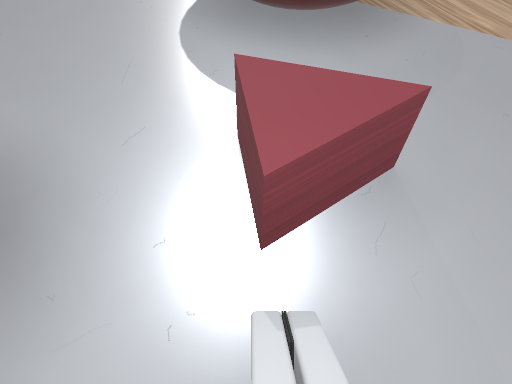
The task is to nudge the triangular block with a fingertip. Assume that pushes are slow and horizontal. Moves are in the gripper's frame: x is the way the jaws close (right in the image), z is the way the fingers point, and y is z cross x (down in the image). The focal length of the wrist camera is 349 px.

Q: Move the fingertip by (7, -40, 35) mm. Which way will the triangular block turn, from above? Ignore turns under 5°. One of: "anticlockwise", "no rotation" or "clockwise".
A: clockwise

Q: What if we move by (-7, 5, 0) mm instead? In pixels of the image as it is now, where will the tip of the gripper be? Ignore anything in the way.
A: (259, 355)
